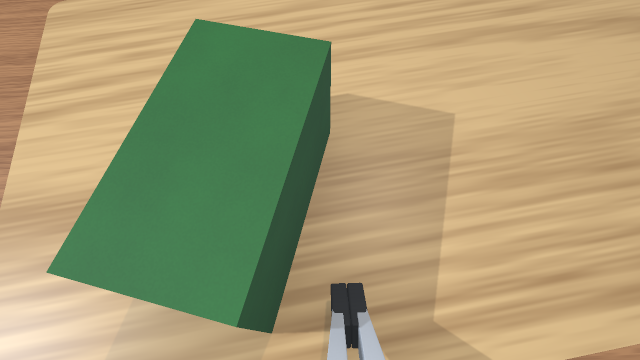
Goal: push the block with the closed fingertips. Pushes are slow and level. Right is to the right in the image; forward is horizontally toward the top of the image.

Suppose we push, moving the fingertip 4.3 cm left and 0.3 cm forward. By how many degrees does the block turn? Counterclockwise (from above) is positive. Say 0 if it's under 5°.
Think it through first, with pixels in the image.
The push goes from (346, 293) to (244, 286).
In the image, it goes mostly left.
The center of mass is at (234, 179). Projected to the push's height, it's at (246, 200).
The push's line passes below the center of mass.
Pushing left, below the center of mass, turns it clockwise.
Answer: -18

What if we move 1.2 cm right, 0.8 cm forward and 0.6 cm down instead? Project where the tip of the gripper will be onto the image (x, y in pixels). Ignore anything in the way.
(372, 277)
